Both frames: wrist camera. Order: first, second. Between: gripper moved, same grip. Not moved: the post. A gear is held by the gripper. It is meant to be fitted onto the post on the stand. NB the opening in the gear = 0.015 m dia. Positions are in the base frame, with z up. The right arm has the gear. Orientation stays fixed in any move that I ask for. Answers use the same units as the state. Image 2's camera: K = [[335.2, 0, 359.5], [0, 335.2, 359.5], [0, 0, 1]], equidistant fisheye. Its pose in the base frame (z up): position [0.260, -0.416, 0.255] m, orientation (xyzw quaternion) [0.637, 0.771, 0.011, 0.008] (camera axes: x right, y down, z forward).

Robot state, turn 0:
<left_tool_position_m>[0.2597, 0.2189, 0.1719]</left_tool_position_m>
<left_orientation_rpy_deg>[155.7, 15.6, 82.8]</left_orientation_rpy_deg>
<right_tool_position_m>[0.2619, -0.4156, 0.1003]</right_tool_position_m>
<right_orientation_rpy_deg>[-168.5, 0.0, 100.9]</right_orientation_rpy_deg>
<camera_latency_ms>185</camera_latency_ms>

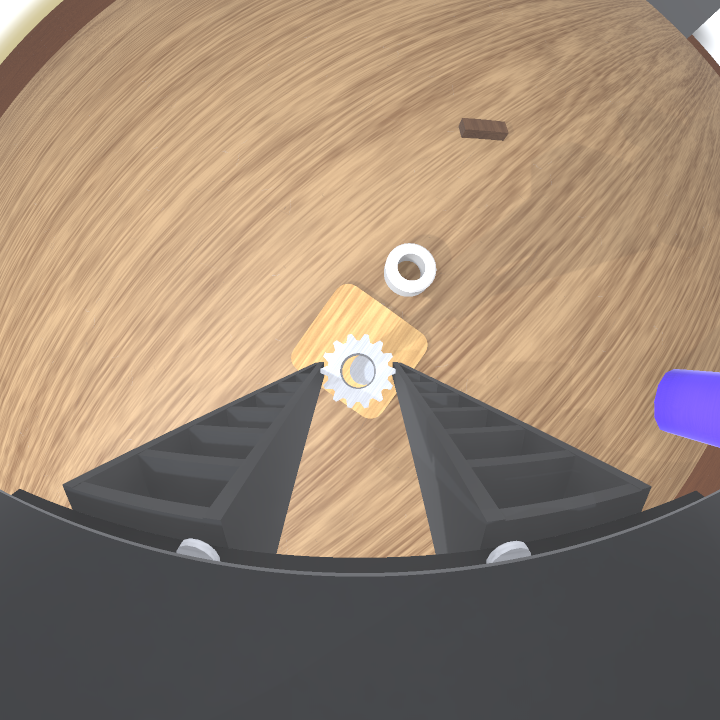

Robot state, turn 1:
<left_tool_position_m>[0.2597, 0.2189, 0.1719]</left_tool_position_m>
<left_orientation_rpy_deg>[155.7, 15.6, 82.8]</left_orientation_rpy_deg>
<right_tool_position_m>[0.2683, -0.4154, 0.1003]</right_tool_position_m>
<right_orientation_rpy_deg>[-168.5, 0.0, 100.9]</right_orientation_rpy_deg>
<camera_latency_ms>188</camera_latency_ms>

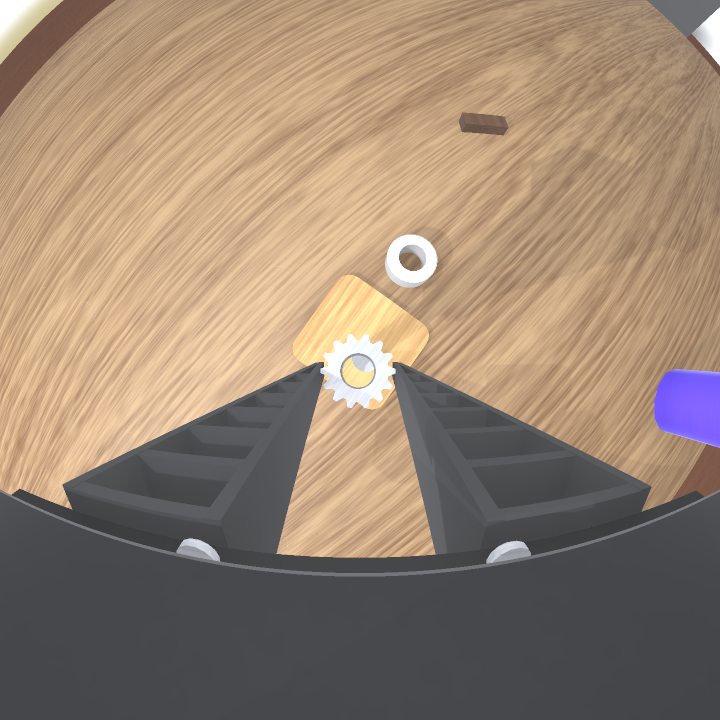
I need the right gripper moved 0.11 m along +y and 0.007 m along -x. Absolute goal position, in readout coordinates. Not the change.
[0.2613, -0.3054, 0.1003]
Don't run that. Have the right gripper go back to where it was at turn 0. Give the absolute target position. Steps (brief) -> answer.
Now at [0.2683, -0.4154, 0.1003]
Move by [-0.0064, -0.0002, 0.0000]
x: 0.2683 - 0.0064 = 0.2619
y: -0.4154 - 0.0002 = -0.4156
z: 0.1003 + 0.0000 = 0.1003
=> [0.2619, -0.4156, 0.1003]
